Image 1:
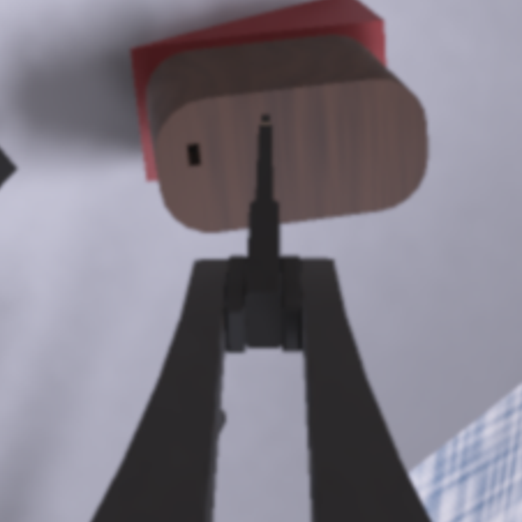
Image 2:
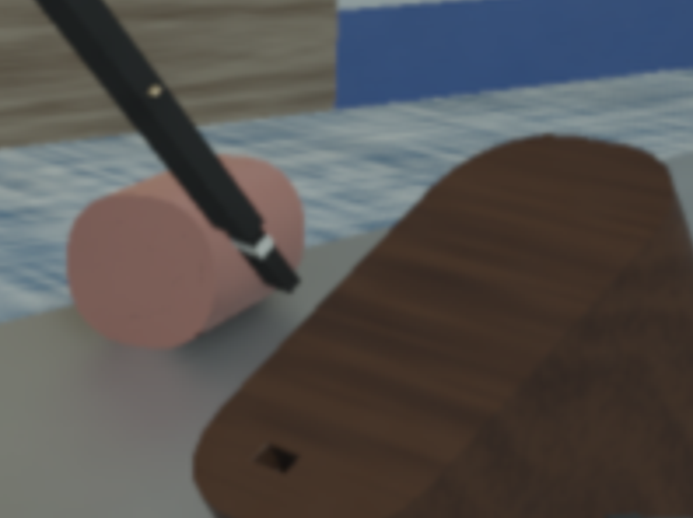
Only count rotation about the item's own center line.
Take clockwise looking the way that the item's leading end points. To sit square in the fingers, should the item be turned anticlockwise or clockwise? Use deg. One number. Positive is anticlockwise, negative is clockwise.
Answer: 0
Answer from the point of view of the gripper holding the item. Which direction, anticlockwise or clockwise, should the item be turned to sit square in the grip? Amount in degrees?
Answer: 0 degrees
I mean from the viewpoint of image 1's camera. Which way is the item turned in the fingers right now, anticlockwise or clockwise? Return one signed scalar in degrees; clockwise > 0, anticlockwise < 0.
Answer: 0
